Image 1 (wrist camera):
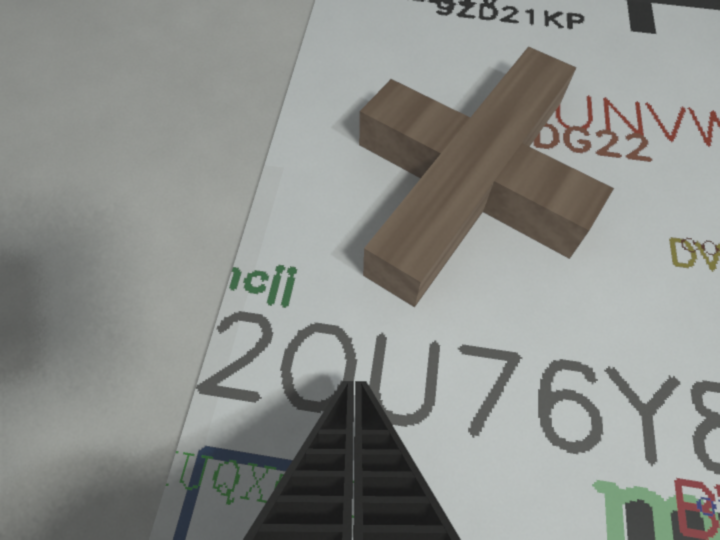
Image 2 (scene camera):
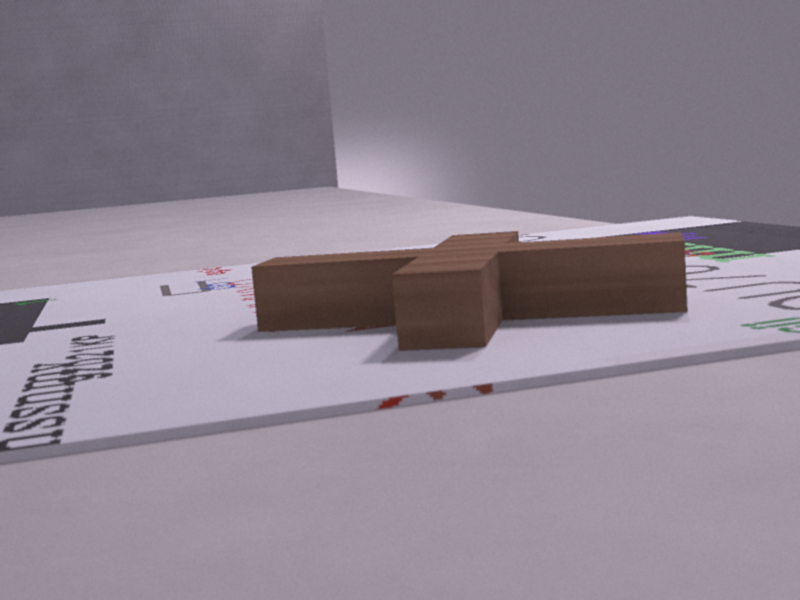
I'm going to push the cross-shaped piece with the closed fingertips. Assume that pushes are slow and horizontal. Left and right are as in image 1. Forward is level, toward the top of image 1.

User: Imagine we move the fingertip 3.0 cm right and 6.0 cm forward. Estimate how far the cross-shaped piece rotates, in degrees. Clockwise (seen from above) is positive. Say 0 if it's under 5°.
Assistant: 0

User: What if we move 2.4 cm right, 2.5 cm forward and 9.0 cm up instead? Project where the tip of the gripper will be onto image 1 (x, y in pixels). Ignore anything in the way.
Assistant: (494, 120)

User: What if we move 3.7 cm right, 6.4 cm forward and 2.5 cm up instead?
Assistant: (474, 180)

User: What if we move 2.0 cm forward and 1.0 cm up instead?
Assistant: (354, 326)
